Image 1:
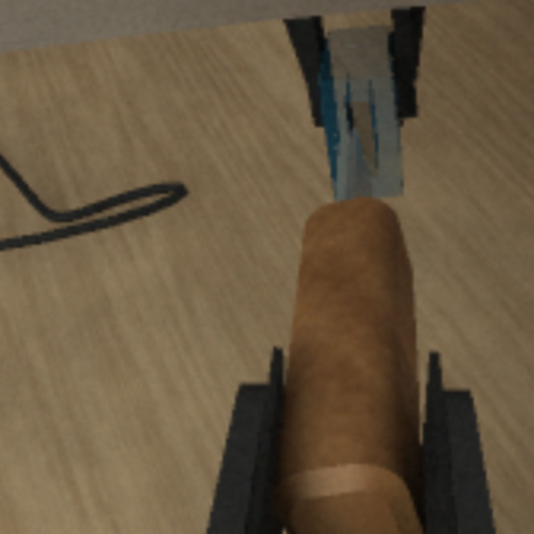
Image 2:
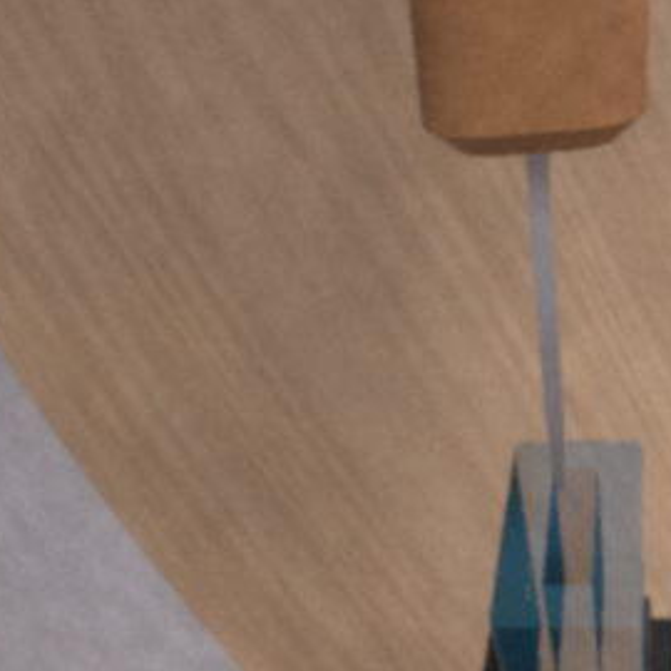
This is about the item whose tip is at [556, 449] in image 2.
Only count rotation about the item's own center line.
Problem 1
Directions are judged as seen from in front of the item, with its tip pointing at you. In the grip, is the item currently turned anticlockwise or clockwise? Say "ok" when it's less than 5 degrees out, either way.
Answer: clockwise
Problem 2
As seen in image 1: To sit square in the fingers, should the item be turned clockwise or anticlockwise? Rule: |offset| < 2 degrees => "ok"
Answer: clockwise
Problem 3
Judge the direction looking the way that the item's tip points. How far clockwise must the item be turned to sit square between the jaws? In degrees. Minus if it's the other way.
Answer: 16
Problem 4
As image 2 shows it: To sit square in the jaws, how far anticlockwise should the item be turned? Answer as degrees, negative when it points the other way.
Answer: -16
